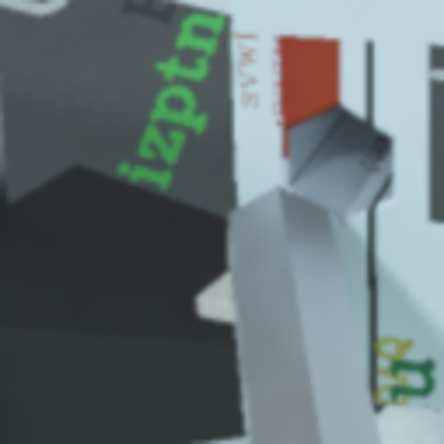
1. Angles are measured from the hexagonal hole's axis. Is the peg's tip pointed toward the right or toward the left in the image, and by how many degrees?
Toward the left, 20°

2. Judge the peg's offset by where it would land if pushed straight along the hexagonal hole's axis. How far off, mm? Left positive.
4.2 mm

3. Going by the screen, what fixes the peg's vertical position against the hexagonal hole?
Bring it higher
